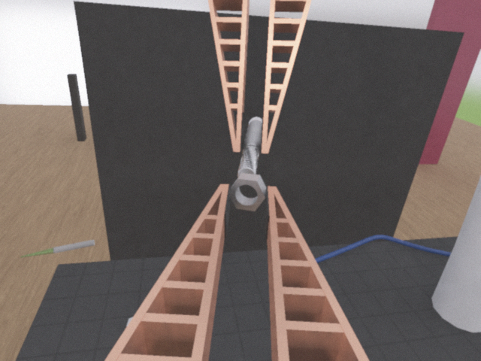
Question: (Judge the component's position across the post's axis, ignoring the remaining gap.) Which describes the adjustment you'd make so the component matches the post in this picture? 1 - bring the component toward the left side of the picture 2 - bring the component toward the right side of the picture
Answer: 1
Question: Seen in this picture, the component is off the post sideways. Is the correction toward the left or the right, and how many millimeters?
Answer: Toward the left, 3 mm
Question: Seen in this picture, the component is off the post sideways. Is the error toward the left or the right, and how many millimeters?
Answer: Toward the right, 3 mm
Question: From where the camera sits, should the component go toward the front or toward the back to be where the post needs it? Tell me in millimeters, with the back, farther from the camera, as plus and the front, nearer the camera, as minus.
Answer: -1 mm
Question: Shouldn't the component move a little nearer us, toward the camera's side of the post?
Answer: Yes
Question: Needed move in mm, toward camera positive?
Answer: 1 mm
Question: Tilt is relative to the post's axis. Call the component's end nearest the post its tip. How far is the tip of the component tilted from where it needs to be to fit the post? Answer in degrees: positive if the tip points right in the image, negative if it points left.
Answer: +8°
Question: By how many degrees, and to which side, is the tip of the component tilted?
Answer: 8° to the right
